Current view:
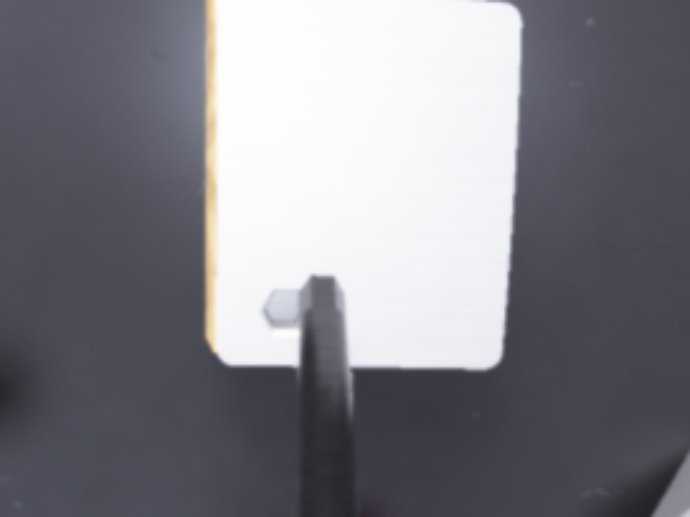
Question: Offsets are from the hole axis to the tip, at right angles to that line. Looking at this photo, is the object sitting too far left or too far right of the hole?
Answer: It's sitting too far right.
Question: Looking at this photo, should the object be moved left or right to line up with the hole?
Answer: It should be moved left.
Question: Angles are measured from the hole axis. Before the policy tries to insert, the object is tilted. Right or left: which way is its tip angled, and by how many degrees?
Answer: Right, 4 degrees
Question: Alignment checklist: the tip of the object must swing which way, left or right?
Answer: left
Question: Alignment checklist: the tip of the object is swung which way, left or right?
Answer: right
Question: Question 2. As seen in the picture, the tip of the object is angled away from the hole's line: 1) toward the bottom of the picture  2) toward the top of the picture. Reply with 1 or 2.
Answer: 2
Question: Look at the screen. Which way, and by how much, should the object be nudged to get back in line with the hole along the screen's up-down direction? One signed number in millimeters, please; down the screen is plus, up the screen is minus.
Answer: +5.7 mm
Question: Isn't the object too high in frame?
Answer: Yes
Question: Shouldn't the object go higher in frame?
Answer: No
